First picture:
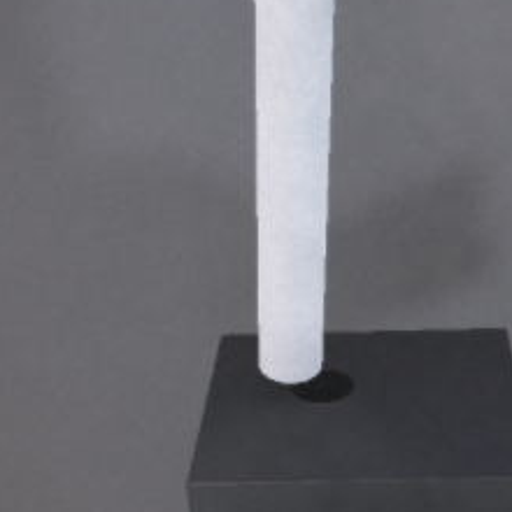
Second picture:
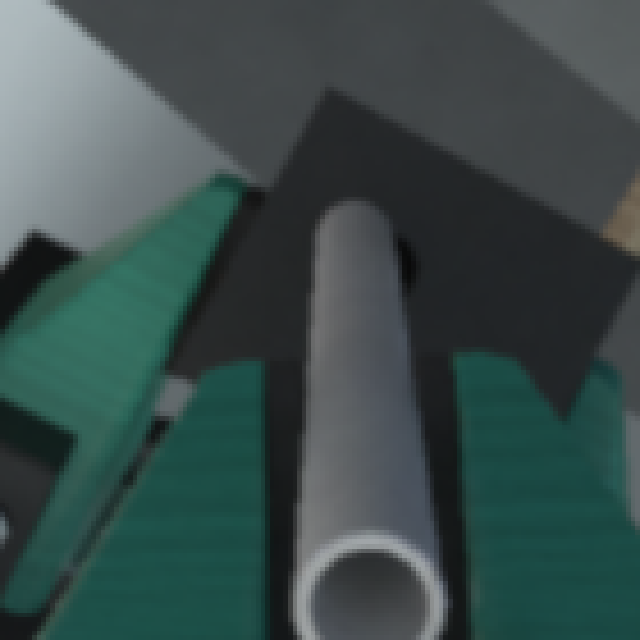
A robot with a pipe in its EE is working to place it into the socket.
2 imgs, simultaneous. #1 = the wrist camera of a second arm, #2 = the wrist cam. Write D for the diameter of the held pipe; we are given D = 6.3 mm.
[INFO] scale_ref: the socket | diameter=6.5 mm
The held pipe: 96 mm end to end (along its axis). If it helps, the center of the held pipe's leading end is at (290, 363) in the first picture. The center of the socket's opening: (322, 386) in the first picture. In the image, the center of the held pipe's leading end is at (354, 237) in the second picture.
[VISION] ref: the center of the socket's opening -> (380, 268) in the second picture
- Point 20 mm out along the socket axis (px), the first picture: (312, 199)
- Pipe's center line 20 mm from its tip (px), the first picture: (292, 188)
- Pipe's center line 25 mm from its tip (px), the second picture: (356, 292)
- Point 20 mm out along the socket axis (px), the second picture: (385, 270)
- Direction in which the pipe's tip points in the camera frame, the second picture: [-0.01, -0.06, 1.00]
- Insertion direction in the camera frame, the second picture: [-0.01, 0.10, 0.99]
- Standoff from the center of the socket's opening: 2.1 mm
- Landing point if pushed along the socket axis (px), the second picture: (354, 238)
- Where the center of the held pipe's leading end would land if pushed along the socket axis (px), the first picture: (291, 380)

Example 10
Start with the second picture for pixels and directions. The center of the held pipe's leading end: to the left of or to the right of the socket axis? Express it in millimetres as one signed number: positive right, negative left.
-2.2

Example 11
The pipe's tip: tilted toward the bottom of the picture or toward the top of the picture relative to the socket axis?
Up

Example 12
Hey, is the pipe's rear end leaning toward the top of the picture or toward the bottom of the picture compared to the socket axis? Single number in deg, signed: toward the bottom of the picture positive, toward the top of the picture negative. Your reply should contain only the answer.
+10

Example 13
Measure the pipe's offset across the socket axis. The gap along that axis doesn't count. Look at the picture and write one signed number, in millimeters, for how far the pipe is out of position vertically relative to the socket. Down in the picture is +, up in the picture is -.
-2.6 mm

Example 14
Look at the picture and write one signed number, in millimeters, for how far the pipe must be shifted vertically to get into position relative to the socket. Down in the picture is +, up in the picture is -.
+2.6 mm
